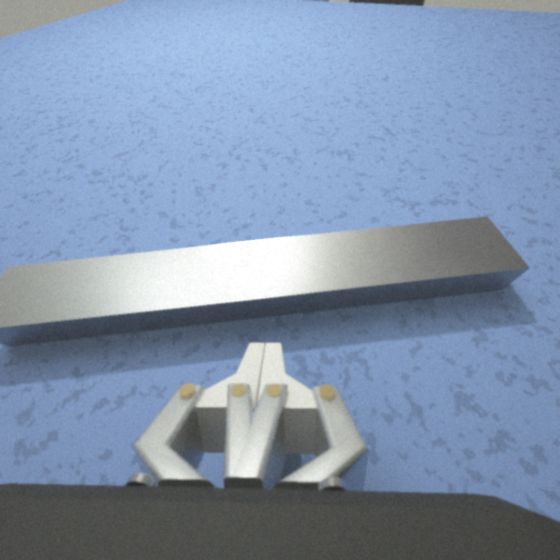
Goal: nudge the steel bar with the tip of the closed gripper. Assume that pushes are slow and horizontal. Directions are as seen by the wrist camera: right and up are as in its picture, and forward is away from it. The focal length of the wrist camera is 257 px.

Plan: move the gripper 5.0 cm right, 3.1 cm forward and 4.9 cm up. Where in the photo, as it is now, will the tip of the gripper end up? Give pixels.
(365, 250)

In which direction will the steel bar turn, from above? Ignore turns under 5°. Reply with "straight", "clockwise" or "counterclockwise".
counterclockwise
